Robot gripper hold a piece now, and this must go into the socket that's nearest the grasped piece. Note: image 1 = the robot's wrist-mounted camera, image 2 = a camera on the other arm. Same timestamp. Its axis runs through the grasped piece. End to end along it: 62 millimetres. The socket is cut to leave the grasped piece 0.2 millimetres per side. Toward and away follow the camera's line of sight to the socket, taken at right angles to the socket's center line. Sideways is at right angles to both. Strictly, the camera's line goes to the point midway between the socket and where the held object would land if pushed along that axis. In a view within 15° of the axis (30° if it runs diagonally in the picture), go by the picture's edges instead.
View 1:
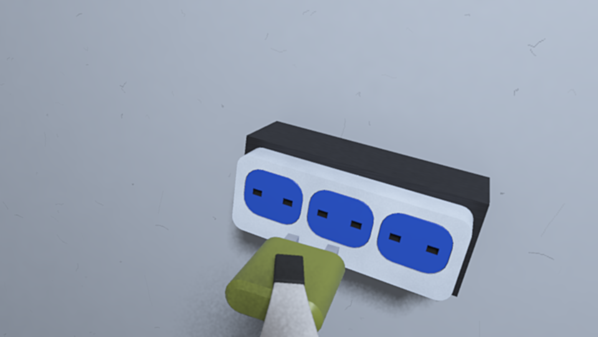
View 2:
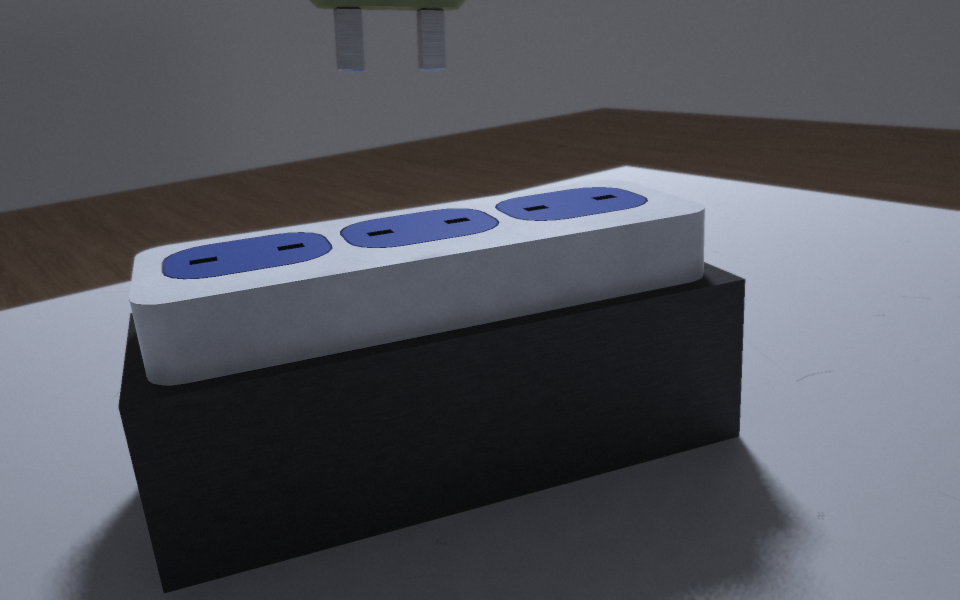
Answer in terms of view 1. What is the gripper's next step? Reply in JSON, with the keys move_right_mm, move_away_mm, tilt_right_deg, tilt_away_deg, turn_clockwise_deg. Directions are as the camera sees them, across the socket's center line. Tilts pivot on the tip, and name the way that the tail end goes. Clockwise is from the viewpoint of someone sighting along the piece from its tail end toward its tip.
{"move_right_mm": 3.4, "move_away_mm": 3.4, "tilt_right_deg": -3, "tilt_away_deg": 5, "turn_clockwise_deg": 2}
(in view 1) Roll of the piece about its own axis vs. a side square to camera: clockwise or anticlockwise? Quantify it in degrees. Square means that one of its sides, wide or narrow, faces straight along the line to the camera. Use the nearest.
21° anticlockwise
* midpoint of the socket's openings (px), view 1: (339, 219)
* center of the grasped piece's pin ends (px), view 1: (313, 242)
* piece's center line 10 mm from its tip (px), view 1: (307, 251)
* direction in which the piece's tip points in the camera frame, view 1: [0.31, -0.27, 0.91]
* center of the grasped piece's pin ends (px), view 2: (392, 70)
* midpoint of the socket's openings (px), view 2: (419, 226)
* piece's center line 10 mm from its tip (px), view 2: (390, 30)
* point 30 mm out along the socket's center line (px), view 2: (408, 115)
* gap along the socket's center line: 41.4 mm
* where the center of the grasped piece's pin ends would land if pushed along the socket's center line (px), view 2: (408, 224)
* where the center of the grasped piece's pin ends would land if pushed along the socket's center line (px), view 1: (337, 212)
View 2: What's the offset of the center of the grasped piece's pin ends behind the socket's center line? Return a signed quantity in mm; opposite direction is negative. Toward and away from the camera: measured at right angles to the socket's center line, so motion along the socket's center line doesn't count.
3.8
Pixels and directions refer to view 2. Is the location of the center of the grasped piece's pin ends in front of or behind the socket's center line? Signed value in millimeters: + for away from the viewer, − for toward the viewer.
3.8
